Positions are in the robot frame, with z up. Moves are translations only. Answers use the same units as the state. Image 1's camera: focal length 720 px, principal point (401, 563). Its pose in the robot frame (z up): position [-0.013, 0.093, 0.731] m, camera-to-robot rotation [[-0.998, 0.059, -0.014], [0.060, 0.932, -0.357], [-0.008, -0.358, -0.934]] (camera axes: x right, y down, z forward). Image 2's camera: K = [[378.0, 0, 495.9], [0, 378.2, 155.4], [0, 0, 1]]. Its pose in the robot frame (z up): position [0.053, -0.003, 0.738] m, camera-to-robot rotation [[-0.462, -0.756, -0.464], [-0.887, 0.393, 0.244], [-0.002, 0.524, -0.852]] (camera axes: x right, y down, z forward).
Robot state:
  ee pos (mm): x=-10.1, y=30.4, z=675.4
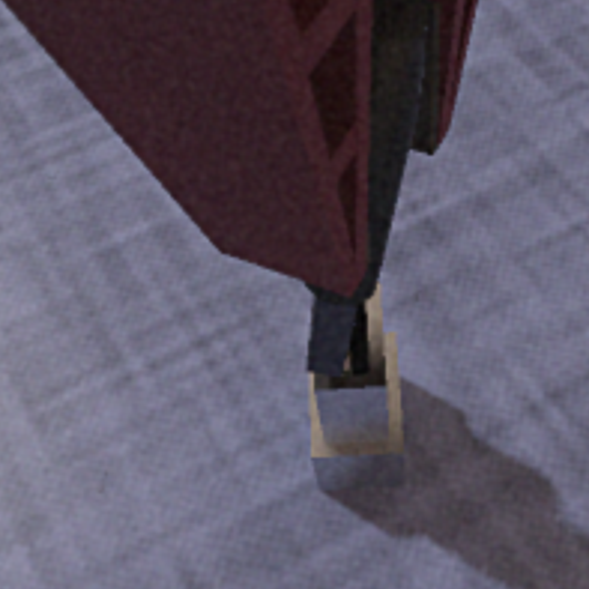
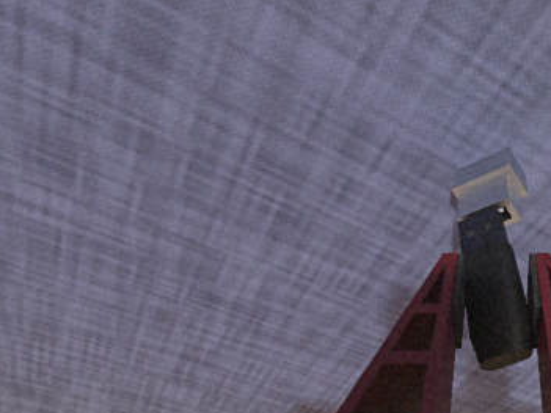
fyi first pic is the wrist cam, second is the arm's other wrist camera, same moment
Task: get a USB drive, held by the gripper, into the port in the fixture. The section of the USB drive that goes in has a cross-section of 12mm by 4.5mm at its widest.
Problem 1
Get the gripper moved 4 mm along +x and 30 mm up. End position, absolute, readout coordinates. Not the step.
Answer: x=-6.1, y=30.4, z=705.4
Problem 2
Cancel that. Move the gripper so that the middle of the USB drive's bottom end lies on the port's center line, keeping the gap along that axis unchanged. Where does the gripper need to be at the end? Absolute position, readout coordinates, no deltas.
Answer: x=-12.7, y=28.9, z=675.4
